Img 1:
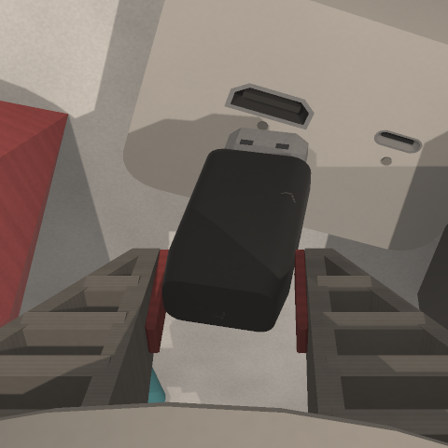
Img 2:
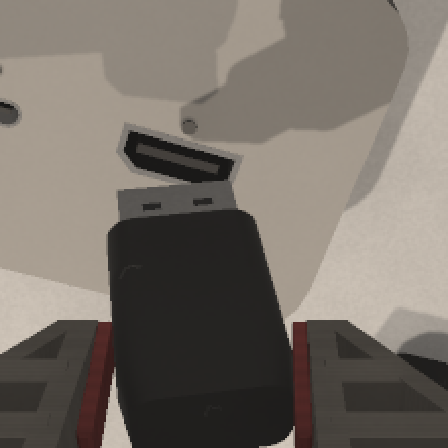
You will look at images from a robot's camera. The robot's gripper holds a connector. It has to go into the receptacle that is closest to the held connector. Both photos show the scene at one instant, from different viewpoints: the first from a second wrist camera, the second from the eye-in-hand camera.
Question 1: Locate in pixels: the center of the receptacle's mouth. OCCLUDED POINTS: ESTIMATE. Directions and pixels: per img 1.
[271, 104]
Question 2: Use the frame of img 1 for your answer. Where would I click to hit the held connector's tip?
[268, 139]
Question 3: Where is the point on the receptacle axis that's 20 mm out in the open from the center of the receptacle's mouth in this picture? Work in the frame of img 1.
[265, 181]
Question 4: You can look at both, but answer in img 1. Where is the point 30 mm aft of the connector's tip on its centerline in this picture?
[230, 266]
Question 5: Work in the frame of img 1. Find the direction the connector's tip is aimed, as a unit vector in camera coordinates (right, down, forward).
[0.17, -0.56, 0.81]
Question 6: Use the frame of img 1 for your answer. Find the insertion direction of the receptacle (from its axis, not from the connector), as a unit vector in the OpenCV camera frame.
[0.04, -0.64, 0.77]
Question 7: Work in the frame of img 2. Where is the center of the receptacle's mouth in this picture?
[177, 161]
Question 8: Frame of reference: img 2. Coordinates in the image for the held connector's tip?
[174, 199]
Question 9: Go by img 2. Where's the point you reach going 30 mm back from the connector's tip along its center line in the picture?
[204, 369]
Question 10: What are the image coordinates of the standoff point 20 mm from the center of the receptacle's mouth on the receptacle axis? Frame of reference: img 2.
[171, 242]
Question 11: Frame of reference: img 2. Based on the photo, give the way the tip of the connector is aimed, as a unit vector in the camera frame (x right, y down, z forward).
[-0.17, -0.50, 0.85]
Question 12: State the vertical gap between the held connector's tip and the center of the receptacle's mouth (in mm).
9.9 mm
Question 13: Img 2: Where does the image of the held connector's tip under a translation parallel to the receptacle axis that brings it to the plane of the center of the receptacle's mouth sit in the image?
[177, 162]
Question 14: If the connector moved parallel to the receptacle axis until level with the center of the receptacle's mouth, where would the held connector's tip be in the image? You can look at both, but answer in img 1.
[271, 104]
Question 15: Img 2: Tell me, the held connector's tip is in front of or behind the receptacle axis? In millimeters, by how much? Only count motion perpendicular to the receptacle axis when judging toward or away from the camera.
behind, 0.1 mm
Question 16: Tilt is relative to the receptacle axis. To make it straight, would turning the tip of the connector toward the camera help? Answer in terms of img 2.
No
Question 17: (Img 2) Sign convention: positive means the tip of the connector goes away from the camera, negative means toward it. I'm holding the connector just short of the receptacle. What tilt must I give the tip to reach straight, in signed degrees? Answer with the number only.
4
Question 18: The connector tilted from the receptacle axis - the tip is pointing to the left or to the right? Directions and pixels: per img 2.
left
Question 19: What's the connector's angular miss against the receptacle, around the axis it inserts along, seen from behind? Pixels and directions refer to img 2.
19 degrees counterclockwise
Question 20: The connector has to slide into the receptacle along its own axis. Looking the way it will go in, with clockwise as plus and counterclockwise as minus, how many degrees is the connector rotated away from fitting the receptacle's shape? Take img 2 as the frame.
-19°
